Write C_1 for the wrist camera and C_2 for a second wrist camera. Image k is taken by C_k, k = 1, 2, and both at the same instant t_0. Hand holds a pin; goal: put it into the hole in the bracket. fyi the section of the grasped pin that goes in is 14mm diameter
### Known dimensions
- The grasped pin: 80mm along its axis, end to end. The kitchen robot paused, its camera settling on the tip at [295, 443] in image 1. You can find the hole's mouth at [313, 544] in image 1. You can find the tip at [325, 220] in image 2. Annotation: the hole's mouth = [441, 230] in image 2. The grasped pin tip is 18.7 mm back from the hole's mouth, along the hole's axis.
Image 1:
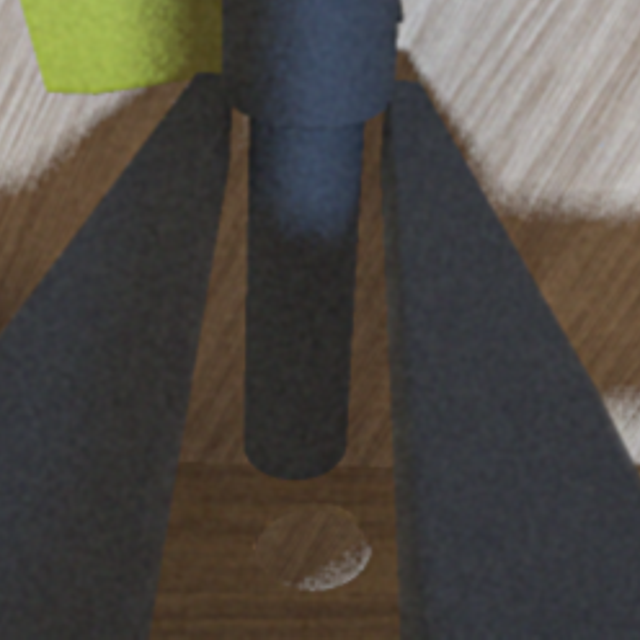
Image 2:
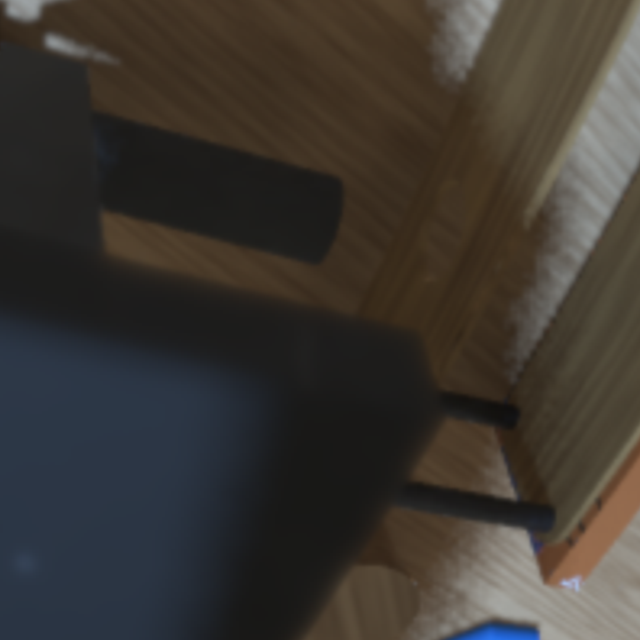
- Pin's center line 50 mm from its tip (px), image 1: [307, 113]
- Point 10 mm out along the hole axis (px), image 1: [315, 488]
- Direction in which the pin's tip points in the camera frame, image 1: [-0.06, 0.92, 0.39]
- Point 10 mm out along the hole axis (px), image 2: [383, 215]
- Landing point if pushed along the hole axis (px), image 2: [435, 249]
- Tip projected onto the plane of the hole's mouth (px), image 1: [291, 550]
